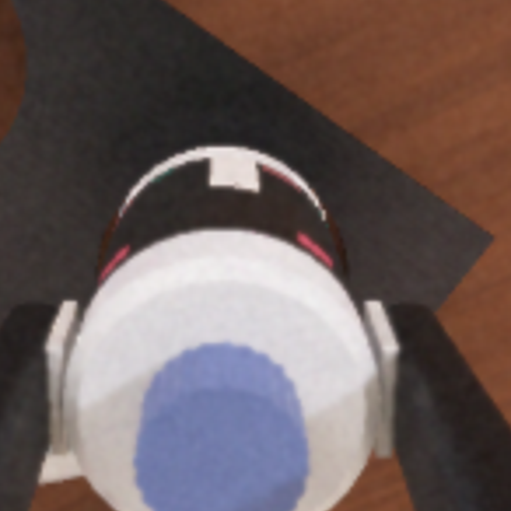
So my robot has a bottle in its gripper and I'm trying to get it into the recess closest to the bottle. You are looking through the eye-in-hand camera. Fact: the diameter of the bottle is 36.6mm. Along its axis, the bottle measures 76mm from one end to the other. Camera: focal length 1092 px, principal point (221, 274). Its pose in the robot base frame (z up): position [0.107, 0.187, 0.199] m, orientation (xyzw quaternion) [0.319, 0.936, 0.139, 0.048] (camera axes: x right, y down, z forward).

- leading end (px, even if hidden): (221, 251)
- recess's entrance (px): (222, 279)
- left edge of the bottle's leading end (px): (125, 250)
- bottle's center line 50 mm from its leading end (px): (221, 368)
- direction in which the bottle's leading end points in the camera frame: [0.00, -0.31, 0.95]
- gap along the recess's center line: 6.4 mm
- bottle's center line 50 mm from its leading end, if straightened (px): (221, 358)
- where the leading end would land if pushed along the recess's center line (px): (221, 241)
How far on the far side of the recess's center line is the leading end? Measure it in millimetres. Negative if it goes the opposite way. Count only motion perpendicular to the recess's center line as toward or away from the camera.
-7.0
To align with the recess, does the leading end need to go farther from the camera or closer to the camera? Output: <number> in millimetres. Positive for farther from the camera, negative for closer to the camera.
7.0
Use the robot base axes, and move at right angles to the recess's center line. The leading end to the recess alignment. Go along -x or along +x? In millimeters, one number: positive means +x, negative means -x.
4.2
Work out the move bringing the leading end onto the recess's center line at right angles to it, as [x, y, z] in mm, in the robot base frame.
[4.2, 5.6, 0.0]
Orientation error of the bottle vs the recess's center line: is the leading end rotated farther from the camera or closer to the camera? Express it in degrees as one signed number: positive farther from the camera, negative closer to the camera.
-1
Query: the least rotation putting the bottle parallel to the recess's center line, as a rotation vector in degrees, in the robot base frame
[1, -1, 0]
